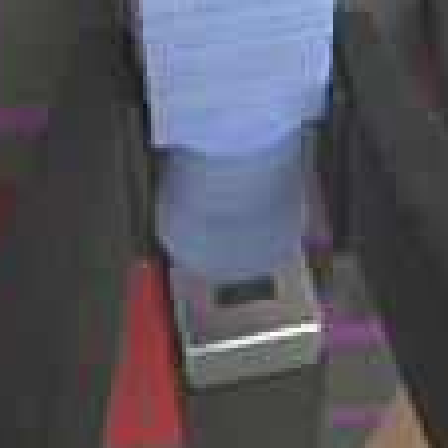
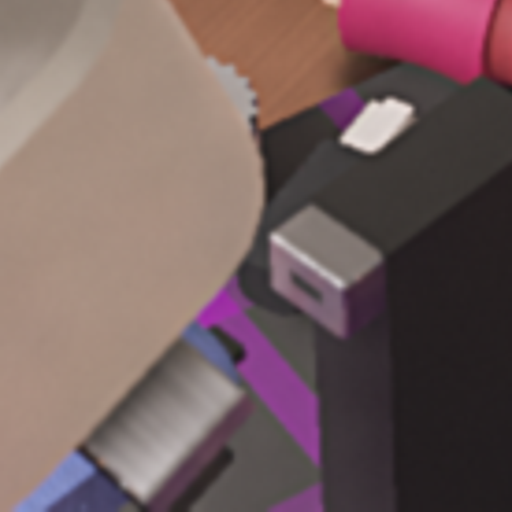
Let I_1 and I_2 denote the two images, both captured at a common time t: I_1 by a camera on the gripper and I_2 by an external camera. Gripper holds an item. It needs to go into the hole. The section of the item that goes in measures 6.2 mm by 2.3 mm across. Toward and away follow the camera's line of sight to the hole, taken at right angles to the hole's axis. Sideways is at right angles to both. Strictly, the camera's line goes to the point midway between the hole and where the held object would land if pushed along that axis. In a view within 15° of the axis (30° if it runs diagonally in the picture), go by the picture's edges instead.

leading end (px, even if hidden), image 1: [232, 241]
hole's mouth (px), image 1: [244, 292]
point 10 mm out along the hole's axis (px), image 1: [244, 241]
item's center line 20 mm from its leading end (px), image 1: [229, 114]
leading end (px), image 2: [230, 340]
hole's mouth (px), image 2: [306, 287]
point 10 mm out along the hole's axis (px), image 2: [254, 326]
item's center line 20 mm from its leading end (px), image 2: [120, 422]
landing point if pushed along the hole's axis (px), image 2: [315, 277]
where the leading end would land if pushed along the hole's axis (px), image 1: [234, 324]

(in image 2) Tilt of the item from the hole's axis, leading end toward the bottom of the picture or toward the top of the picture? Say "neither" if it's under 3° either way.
neither

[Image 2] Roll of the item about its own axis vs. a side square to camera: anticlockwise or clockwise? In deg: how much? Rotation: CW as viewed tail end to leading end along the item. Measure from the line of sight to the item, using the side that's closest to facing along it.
Unclear from this view: somewhere between 13.0° anticlockwise and 50.0° anticlockwise. A closer look or another angle would help.

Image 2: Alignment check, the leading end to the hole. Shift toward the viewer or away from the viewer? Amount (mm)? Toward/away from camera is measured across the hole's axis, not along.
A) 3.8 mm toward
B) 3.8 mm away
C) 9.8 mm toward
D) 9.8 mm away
B

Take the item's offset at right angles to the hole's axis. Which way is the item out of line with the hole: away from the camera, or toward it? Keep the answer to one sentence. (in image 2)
It is out of line toward the camera.

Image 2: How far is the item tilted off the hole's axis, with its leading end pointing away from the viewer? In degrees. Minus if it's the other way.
0.0

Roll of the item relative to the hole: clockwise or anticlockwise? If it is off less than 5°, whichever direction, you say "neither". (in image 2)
neither

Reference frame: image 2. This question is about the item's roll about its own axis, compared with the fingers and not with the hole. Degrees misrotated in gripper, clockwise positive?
-8.1°

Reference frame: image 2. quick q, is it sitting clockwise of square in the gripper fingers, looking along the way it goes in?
no

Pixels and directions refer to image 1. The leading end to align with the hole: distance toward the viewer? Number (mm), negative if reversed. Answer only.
-3.6

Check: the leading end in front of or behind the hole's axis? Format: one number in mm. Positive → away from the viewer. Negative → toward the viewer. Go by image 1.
-3.6
